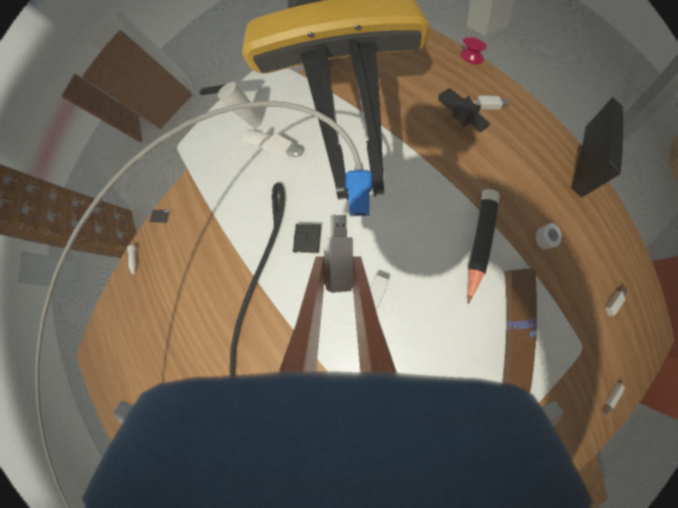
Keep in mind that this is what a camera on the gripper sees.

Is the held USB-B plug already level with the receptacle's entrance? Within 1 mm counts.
Yes
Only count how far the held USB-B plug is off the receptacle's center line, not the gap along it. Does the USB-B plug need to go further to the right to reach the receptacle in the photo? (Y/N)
Y
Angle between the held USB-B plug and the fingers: 70 degrees
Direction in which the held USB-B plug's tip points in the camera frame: [-0.02, -1.00, -0.02]
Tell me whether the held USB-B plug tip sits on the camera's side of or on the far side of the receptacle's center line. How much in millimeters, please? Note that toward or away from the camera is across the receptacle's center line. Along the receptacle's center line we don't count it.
Can't tell exactly from this view: somewhere between 7 mm to the camera's side and 7 mm to the far side. A closer look or another angle would help.
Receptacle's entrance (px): (359, 214)
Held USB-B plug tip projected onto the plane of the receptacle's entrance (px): (337, 214)
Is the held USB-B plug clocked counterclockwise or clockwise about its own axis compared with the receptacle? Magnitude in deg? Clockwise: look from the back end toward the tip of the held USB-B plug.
Can't tell exactly from this view: probably between 37 degrees clockwise and 3 degrees clockwise. A closer look or another angle would help.
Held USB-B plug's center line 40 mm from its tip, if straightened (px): (337, 288)
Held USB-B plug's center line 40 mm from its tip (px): (338, 288)
